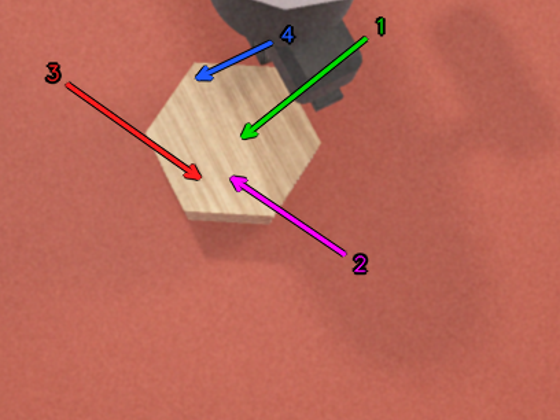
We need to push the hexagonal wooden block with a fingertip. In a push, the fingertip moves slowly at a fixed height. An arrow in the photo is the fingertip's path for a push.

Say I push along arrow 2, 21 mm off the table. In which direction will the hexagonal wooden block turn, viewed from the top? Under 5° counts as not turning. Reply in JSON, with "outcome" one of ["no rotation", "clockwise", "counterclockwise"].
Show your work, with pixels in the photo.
The push goes from [343, 253] to [232, 178].
In the photo, it goes mostly left.
The center of mass is at [233, 146].
The push's line passes below the center of mass.
Pushing left, below the center of mass, turns it clockwise.
Answer: {"outcome": "clockwise"}
